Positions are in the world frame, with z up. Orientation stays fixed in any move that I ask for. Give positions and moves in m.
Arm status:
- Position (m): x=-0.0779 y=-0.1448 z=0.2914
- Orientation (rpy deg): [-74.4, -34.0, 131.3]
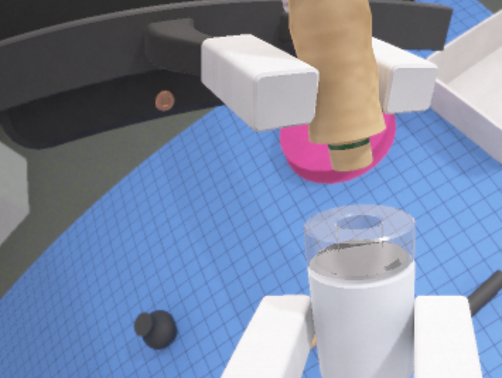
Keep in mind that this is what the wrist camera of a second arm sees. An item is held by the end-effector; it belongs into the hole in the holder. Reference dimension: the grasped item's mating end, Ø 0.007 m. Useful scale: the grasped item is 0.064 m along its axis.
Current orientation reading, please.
[-74.4, -34.0, 131.3]
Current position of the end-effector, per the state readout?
x=-0.0779 y=-0.1448 z=0.2914
